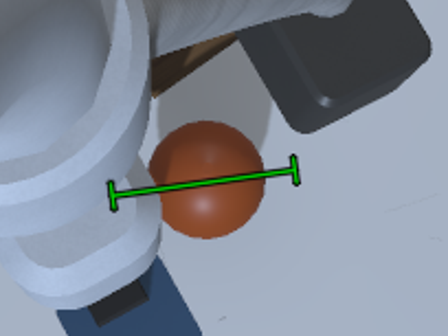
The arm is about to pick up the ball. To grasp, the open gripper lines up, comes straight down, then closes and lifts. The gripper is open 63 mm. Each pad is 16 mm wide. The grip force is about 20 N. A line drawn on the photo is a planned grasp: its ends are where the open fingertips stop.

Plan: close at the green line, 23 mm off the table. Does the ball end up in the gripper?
Yes.
